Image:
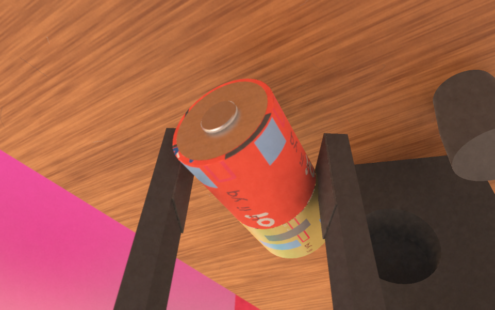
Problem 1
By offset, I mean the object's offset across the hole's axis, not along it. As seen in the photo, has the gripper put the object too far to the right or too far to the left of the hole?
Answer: It has put it too far to the left.

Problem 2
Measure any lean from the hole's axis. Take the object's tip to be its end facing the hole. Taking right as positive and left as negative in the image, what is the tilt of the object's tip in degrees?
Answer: 14°
